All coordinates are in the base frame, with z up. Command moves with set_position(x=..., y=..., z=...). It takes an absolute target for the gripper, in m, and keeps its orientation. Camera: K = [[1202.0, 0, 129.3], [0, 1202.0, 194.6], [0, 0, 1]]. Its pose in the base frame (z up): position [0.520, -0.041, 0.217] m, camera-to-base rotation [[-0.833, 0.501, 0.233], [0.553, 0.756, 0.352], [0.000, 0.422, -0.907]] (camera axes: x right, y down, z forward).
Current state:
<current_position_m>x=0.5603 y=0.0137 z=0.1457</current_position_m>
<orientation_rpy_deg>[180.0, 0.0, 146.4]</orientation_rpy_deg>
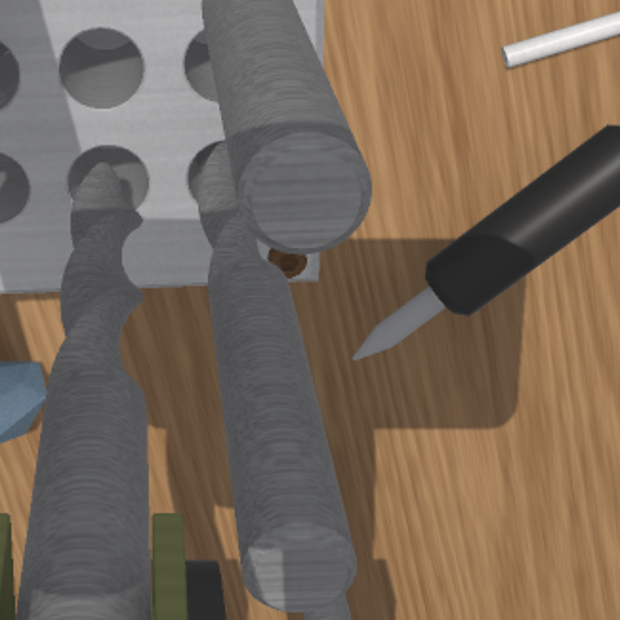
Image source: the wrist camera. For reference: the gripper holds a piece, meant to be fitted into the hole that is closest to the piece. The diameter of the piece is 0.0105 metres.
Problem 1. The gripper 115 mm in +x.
set_position(x=0.6753, y=0.0137, z=0.1457)

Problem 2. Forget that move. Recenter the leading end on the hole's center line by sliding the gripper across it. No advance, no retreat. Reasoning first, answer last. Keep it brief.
Now at x=0.5603 y=0.0137 z=0.1457
Move by x=0.0002 y=0.0003 z=0.0000
x: 0.5603 + 0.0002 = 0.5605
y: 0.0137 + 0.0003 = 0.0140
z: 0.1457 + 0.0000 = 0.1457
Answer: set_position(x=0.5605, y=0.0140, z=0.1457)
